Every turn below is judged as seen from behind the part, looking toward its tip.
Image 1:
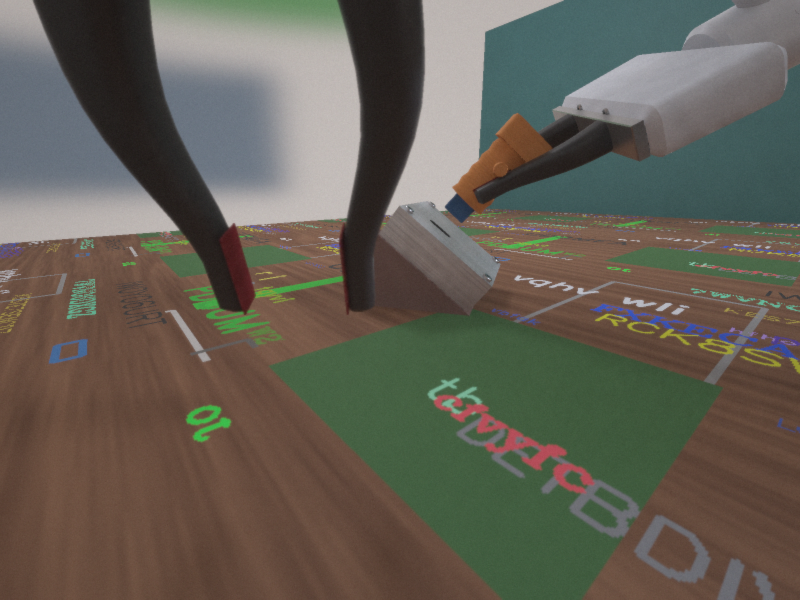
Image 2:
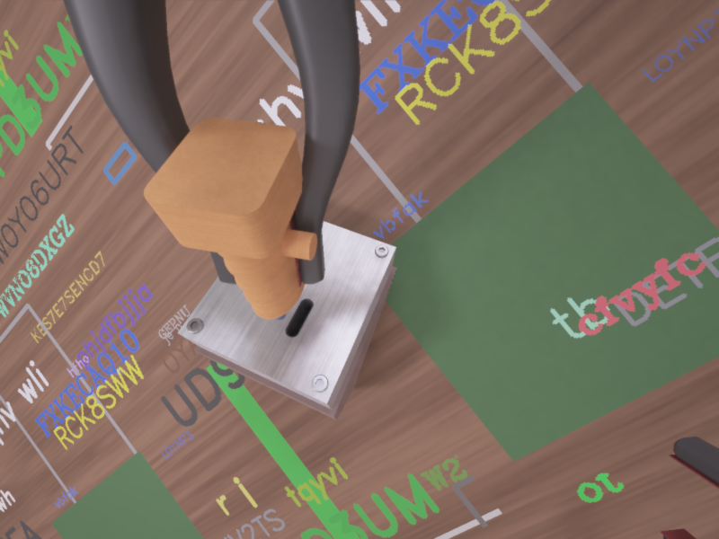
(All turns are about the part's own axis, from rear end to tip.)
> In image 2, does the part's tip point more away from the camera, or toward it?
away
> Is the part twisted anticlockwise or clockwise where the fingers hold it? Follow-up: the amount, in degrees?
clockwise, 11°
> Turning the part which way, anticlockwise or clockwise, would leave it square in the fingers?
anticlockwise
